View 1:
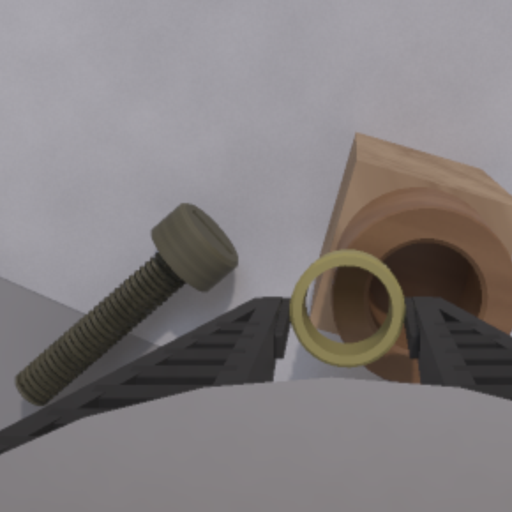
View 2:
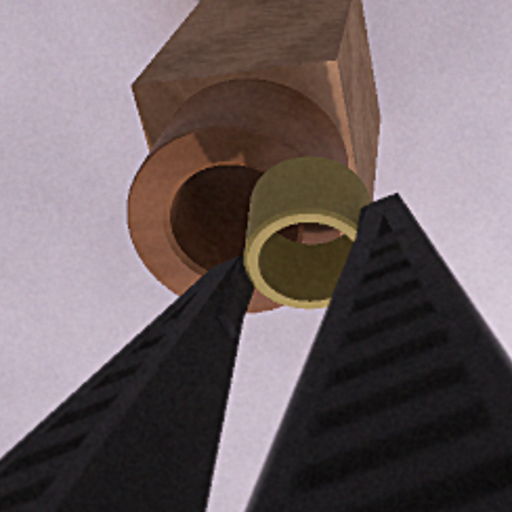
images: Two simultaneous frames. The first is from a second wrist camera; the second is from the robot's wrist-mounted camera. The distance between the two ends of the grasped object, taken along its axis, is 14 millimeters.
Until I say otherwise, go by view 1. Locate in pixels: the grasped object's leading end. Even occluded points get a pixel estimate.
(347, 302)

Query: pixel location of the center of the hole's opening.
(425, 299)

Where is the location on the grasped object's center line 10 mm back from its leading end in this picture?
(347, 308)

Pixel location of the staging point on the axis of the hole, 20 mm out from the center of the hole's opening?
(435, 333)

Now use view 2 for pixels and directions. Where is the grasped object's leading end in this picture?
(311, 206)

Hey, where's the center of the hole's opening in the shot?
(233, 225)

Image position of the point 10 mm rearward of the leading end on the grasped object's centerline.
(309, 245)

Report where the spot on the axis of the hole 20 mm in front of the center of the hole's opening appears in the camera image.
(210, 288)

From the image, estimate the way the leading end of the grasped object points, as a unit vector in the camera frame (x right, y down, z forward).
[-0.11, -0.59, 0.80]

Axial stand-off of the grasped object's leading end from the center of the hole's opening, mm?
4 mm

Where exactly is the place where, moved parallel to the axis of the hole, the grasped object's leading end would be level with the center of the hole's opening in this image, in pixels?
(313, 196)

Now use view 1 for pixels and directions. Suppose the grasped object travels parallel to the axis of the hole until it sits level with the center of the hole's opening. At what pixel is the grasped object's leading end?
(347, 296)

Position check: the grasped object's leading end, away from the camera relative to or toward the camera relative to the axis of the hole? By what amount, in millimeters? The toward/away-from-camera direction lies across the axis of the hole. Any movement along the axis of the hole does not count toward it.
Toward, 3 mm

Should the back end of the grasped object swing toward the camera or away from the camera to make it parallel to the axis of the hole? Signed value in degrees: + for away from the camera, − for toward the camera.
10

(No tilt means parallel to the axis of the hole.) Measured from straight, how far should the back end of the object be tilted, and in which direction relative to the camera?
10°, away from the camera

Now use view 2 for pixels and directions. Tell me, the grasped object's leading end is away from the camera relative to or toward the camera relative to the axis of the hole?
Toward

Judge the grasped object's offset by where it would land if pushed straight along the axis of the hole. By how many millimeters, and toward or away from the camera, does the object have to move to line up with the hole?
9 mm away from the camera.

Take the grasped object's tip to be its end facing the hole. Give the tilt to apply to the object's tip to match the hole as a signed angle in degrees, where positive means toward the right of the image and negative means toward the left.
+7°

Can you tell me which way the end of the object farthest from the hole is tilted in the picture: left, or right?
Right
